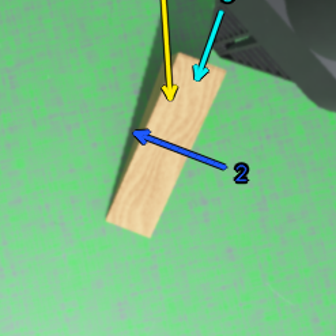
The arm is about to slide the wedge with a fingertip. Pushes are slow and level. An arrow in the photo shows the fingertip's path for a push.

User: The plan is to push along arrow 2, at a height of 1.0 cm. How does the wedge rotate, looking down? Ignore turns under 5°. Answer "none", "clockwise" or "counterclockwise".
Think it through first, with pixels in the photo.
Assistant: The push goes from (224, 167) to (135, 133).
In the photo, it goes mostly left.
The center of mass is at (169, 123).
The push's line passes below the center of mass.
Pushing left, below the center of mass, turns it clockwise.
Answer: clockwise
